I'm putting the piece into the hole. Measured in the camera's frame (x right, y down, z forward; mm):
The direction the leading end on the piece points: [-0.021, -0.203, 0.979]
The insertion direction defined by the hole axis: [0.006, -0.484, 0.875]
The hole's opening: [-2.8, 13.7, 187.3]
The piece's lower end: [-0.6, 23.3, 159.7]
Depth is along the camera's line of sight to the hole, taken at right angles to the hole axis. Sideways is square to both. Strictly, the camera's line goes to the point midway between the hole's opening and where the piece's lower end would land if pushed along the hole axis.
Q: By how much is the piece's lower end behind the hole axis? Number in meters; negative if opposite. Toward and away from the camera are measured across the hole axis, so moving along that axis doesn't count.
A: -0.0050

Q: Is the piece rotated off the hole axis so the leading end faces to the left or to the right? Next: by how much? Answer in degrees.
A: 1° left

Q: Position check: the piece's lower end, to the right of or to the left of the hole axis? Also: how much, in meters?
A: 0.0022 m right

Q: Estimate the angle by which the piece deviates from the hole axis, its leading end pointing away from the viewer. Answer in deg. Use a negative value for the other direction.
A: 17
